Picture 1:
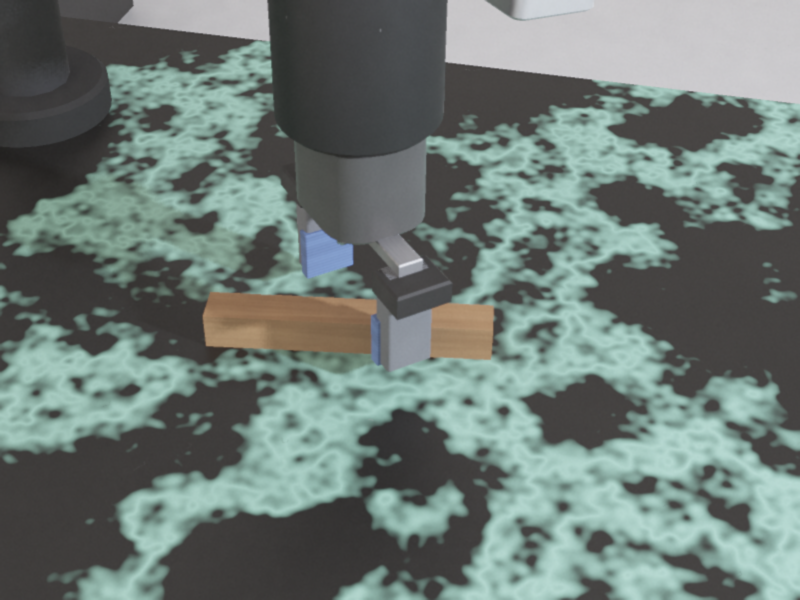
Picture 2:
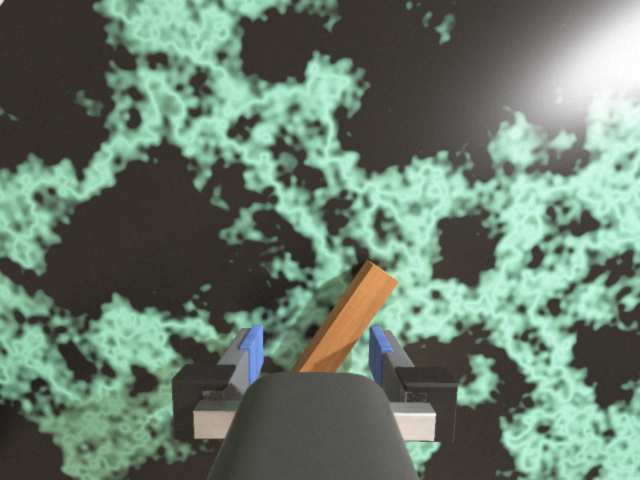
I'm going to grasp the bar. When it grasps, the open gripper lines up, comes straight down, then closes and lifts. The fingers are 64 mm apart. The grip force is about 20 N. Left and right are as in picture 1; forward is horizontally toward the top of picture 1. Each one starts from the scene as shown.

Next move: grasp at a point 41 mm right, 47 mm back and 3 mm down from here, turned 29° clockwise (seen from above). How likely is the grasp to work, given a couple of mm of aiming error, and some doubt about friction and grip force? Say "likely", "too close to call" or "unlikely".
unlikely

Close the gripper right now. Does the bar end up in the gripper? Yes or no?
Yes

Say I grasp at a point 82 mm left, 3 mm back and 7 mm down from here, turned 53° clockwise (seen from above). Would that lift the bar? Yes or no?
No

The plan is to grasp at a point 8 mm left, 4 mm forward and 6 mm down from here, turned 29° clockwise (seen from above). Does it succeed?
Yes.

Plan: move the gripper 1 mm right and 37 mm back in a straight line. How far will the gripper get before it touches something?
About 21 mm

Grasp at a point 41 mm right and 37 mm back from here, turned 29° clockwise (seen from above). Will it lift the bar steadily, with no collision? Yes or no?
No

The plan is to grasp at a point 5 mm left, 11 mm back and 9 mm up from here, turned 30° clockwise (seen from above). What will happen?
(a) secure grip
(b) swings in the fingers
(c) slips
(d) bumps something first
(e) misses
e

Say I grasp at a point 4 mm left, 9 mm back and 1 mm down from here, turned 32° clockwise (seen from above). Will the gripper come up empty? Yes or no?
No

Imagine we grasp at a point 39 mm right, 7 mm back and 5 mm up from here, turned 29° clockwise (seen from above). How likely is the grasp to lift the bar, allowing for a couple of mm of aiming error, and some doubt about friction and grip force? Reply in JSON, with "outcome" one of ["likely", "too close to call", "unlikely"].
{"outcome": "too close to call"}

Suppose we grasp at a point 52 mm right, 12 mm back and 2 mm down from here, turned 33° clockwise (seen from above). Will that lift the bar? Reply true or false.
true

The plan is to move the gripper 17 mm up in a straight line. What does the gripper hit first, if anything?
Nothing

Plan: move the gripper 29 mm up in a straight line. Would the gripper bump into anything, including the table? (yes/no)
no

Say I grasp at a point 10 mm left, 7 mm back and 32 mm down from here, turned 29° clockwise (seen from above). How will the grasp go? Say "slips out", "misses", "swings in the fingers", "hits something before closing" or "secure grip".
hits something before closing

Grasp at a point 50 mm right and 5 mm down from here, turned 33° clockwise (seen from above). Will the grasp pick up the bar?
Yes.

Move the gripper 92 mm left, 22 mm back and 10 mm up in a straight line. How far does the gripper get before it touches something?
All the way

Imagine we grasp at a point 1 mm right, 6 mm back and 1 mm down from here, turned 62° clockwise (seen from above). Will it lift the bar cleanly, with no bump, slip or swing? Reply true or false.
true
